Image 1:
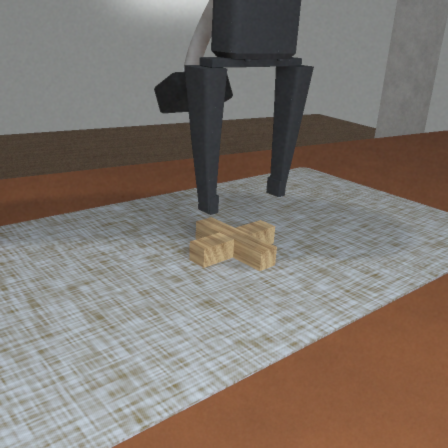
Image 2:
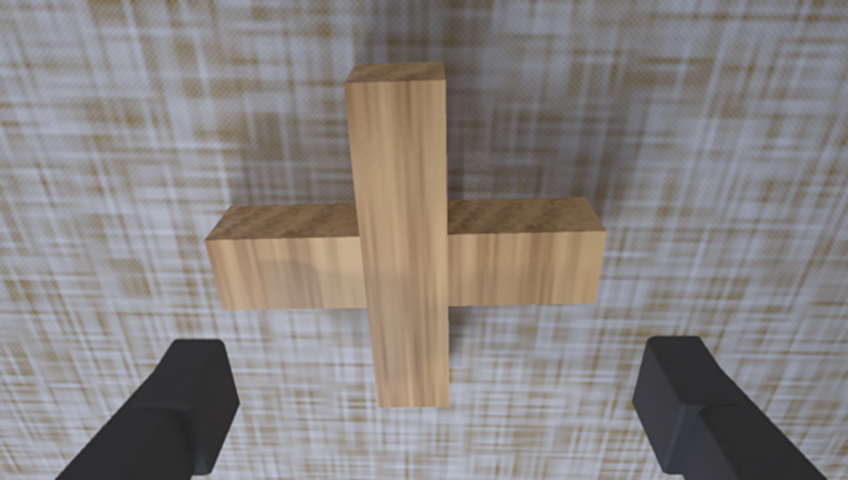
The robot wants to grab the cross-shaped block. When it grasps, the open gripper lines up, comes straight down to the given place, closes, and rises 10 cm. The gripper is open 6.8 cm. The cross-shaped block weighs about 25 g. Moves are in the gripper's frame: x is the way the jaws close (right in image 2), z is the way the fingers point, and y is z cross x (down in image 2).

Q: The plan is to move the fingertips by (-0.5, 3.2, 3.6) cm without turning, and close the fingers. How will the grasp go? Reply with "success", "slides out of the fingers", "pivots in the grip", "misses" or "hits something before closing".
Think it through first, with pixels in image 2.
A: Open fingertips: (282, 365) and (546, 364)
Their height above the table: 0.8 cm
Way in: clear.
The fingers overlap it by 0.9 cm from their tips.
Width at the pads: 1.7 cm
Once gripped, the pads press on it head-on.
Weight: about 25 g
Center of mass: (406, 252), 3.5 cm horizontally from the middle of where it's gripped
The pads can hold that.
Answer: success

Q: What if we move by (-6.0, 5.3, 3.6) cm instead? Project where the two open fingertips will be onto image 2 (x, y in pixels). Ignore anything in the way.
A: (100, 424) and (341, 423)
